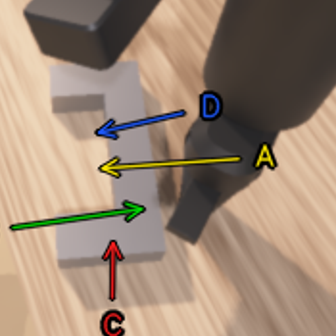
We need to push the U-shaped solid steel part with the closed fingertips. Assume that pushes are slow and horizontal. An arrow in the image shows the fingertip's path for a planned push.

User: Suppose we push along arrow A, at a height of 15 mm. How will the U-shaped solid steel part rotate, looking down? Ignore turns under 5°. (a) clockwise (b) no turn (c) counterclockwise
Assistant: a

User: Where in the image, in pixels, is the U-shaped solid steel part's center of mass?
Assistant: (112, 155)

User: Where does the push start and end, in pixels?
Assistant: From (239, 158) to (102, 168)
